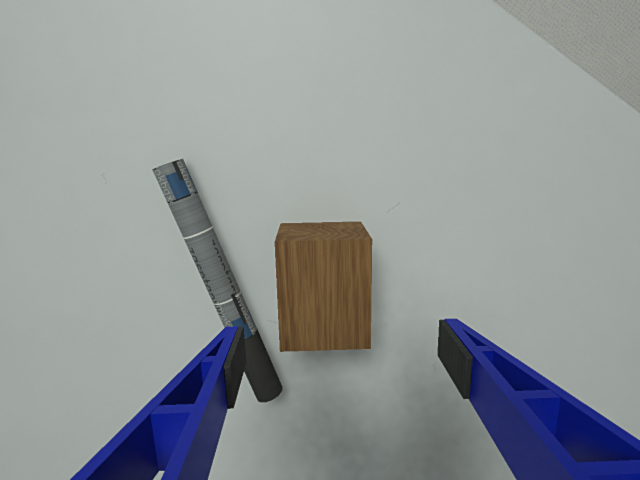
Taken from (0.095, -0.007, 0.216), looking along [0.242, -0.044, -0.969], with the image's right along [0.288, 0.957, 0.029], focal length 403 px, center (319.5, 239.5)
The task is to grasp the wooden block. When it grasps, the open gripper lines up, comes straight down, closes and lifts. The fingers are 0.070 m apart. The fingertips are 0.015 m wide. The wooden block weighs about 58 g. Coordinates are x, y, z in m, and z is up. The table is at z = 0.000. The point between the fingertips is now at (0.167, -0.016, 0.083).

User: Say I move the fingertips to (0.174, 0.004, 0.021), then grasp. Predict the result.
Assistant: A finger hits the wooden block on the way in.

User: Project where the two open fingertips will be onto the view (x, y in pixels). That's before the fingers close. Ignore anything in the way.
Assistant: (304, 285) and (440, 281)
